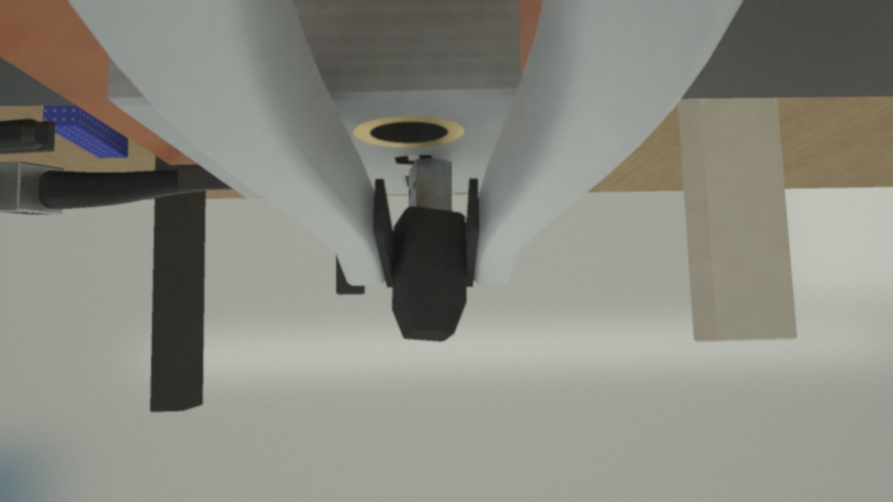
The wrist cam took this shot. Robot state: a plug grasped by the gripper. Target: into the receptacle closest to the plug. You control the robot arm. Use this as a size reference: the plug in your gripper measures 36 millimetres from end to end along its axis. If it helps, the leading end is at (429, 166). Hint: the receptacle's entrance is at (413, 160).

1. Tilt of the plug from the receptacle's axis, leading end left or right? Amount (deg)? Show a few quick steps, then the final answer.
Leading end at (429, 166)
30 mm back along its center line: (428, 304)
If it were straight, that would be at (432, 310)
The difference has a component of 4.2 px left
At about 5.02 px/mm, that's 4.2 / 5.02 = 0.8 mm
Its rear end leans asin(0.8 / 30) = 2° that way, so its leading end points right
So: right, 2°

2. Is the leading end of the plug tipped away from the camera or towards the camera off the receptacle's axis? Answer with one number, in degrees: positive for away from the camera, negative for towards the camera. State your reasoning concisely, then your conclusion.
If it were straight, the plug would be seen about 77° from end-on
It's seen about 62° from end-on
Its rear end leans 77 - 62 = 15° towards the camera, so its leading end points away from the camera
So: 15

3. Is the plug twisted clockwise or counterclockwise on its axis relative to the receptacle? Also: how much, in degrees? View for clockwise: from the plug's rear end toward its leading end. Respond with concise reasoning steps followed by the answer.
Across its leading end, its midline runs from (412, 164) to (445, 169)
Matched to the receptacle, that would run from (411, 166) to (446, 166)
So it's rolled about 18° clockwise
So: clockwise, 18°

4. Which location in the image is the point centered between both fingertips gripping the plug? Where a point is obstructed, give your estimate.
(429, 265)

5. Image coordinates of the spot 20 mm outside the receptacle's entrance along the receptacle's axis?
(415, 256)

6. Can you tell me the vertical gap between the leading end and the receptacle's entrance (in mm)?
1.1 mm

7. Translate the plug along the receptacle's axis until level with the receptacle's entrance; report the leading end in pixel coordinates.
(429, 161)

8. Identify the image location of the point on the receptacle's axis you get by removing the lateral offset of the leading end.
(413, 165)
